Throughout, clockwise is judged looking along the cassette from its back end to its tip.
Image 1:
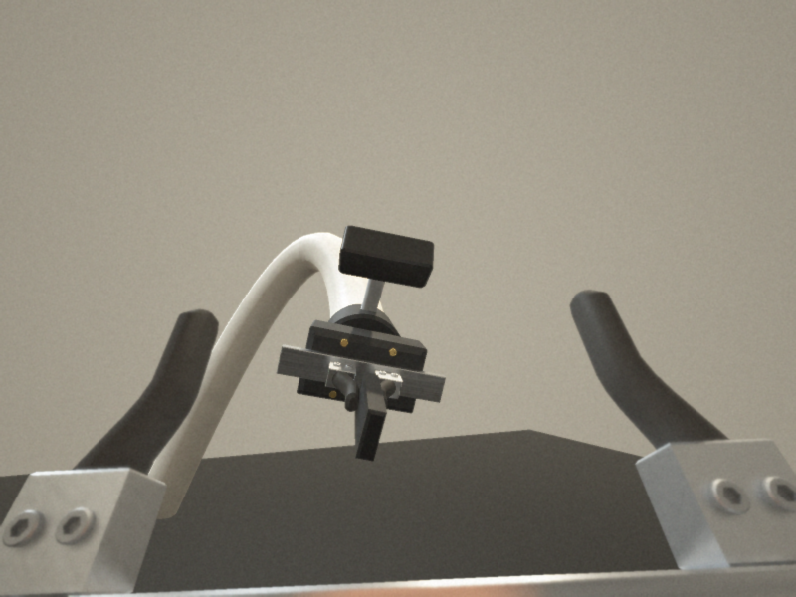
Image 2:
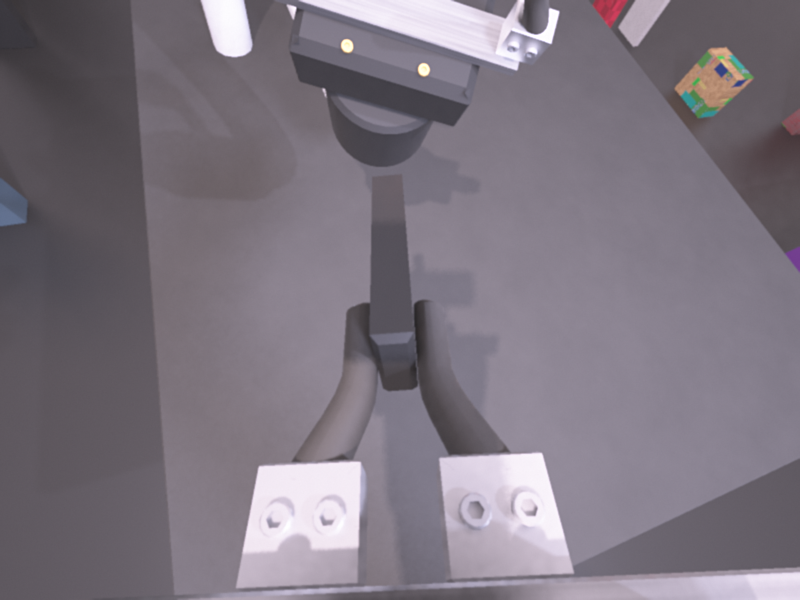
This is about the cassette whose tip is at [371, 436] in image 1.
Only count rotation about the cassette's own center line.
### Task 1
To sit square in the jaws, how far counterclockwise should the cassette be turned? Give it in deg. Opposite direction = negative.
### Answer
-2
